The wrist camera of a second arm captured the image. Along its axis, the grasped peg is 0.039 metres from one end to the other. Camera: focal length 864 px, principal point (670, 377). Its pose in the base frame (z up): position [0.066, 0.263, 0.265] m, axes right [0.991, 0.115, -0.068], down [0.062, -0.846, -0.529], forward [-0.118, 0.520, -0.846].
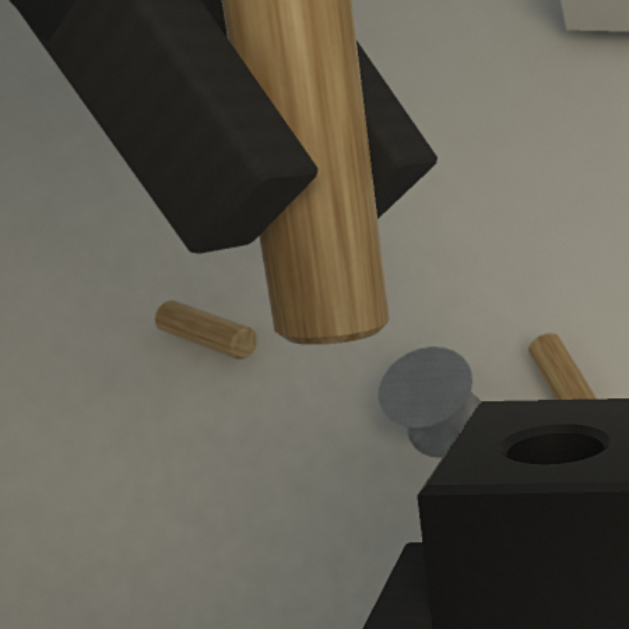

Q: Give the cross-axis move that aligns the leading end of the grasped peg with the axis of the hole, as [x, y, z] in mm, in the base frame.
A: [20.2, 15.7, -12.4]
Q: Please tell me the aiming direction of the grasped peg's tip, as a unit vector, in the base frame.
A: [0.05, -0.66, -0.75]
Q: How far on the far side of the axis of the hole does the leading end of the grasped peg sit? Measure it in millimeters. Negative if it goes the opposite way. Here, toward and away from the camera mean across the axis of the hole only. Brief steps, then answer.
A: Tip at (334, 333), hole at (555, 443)
Gap along the axis ≈ 21.0 mm
Pushed straight in, it lands at (357, 496)
Its miss has a component of 29.8 px nearer to the camera
Scale that way ≈ 2.78 px/mm
Offset = 29.8 / 2.78 = 10.7 mm
Final answer: -10.7
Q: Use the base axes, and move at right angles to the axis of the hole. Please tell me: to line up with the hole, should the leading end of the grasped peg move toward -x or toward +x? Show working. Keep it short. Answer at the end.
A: Move to the right ≈ 26.4 mm, along [0.92, 0.32, -0.22]
Move further from the camera ≈ 10.7 mm, along [-0.38, 0.68, -0.62]
x: 26.4 × 0.92 + 10.7 × -0.38 = 20.2 mm
Final answer: +x
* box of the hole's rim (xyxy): [506, 426, 603, 461]
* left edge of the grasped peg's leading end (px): (286, 337)
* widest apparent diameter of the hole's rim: 97 px
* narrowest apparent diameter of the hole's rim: 34 px
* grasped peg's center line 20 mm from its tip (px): (310, 159)
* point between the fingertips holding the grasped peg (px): (328, 203)
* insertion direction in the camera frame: [0.02, 0.96, 0.29]
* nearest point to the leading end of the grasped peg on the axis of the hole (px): (546, 299)
